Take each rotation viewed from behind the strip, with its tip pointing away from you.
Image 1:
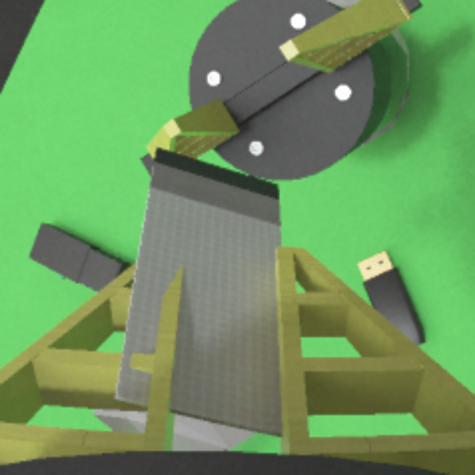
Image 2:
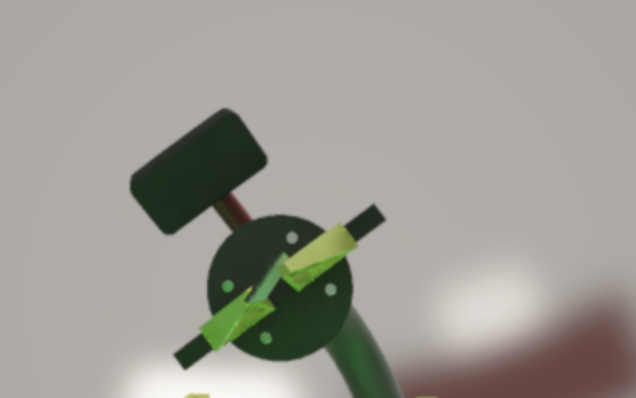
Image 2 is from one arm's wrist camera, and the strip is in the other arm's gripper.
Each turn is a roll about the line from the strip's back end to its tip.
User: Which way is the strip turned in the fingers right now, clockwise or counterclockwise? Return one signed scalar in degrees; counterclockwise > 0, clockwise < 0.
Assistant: -19.2
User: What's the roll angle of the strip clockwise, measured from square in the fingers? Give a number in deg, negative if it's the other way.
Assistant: +19.2
